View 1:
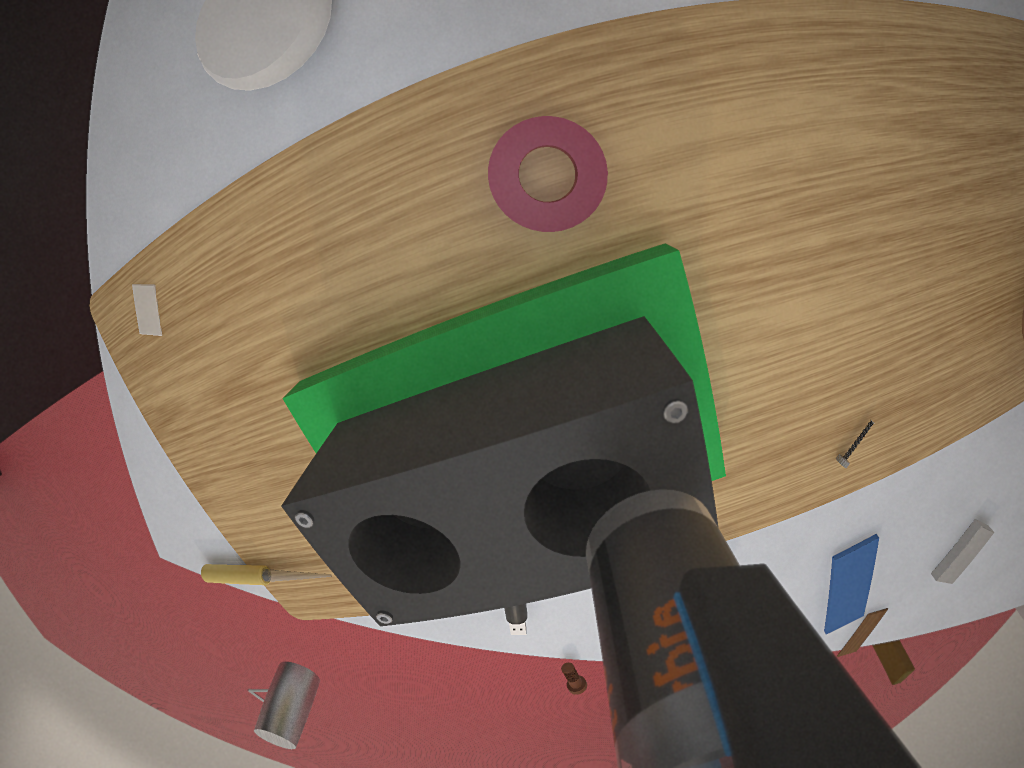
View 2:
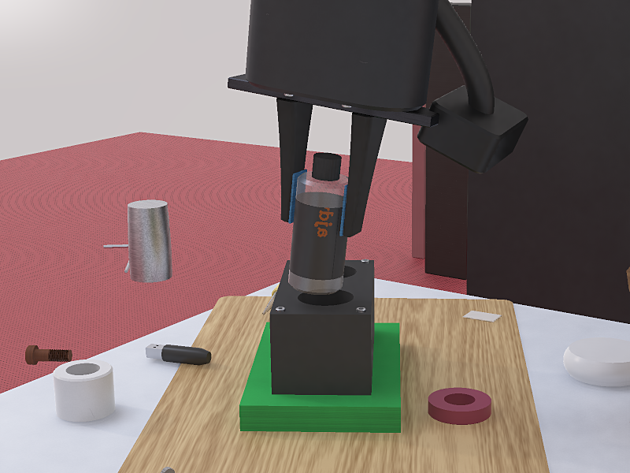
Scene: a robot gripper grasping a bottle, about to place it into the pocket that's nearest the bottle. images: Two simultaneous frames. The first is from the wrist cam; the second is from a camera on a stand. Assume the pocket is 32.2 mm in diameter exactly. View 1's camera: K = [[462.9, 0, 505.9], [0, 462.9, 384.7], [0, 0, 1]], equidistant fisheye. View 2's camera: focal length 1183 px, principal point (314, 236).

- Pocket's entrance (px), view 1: (589, 512)
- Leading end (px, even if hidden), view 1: (649, 540)
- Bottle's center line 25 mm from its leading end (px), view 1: (676, 616)
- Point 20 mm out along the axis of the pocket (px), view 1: (597, 572)
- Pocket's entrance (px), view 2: (325, 297)
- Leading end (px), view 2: (314, 286)
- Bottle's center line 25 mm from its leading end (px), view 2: (319, 244)
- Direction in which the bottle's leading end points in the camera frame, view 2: [-0.09, 0.95, 0.30]
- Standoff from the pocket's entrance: 10 mm
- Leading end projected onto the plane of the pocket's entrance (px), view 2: (315, 303)
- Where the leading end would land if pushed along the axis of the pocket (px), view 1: (641, 512)
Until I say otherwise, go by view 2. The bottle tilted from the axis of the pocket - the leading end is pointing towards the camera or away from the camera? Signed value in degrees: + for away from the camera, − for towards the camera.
+3
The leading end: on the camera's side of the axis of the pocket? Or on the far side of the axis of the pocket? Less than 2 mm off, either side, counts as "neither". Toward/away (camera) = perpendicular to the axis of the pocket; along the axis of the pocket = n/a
Camera's side
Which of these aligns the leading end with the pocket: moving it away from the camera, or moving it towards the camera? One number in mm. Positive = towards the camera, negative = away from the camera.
-12
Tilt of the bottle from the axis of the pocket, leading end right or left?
Left
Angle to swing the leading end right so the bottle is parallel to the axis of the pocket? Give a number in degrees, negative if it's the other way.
+6
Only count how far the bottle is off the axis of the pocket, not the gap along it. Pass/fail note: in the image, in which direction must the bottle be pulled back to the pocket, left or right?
Right
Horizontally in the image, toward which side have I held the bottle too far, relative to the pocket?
The left.
